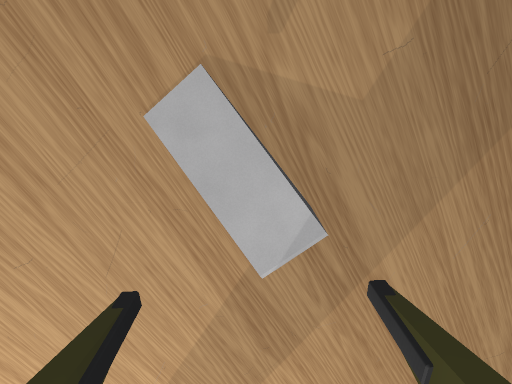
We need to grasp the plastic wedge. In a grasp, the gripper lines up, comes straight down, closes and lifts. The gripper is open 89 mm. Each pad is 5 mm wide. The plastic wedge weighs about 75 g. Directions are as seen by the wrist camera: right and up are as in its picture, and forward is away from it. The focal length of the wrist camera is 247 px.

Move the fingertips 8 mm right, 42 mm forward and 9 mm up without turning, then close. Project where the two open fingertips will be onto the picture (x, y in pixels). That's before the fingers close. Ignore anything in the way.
(189, 250) and (347, 243)

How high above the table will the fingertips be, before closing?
23 mm

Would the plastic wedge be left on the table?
Yes.

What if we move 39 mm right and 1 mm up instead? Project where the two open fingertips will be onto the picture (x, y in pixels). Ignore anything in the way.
(240, 296) and (465, 286)

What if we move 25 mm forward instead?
(164, 276) and (344, 268)

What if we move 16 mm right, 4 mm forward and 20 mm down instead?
(185, 344) and (402, 333)
